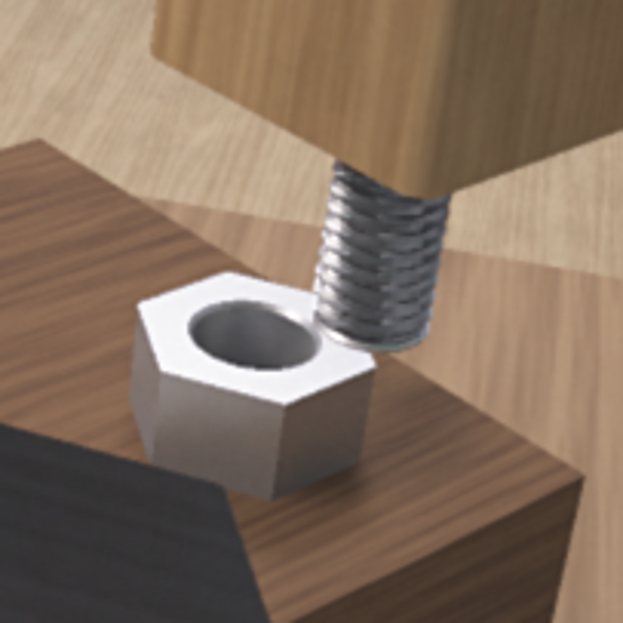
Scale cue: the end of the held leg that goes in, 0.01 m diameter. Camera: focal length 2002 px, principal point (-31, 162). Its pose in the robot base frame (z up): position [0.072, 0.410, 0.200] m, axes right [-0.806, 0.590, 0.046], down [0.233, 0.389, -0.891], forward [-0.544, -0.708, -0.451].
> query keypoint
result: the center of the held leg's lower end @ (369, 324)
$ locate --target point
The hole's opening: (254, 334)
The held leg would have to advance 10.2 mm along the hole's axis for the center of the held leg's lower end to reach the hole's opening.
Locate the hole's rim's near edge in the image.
(248, 366)
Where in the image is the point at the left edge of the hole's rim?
(192, 324)
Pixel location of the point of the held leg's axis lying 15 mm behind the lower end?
(394, 165)
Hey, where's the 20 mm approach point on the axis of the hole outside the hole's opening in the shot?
(279, 140)
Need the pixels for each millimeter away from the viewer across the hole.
5.6
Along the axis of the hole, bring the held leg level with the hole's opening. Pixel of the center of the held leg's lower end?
(353, 425)
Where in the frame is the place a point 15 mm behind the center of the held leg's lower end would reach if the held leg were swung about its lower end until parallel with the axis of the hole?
(394, 164)
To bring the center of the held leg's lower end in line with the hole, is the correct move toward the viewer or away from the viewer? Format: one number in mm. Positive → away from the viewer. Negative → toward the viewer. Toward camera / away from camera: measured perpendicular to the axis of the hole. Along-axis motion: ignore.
12.5
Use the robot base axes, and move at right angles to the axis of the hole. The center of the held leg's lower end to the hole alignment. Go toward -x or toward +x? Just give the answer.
-x
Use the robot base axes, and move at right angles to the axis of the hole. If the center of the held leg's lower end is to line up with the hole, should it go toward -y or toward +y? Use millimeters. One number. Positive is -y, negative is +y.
15.5
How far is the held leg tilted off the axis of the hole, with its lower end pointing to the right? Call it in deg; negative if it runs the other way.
0
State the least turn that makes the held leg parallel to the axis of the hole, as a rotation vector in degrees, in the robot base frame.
[0, -1, 0]
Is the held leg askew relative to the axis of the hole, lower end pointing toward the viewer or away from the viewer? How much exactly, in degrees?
1° away
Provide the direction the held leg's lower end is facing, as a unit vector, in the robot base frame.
[-0.01, -0.01, -1.00]
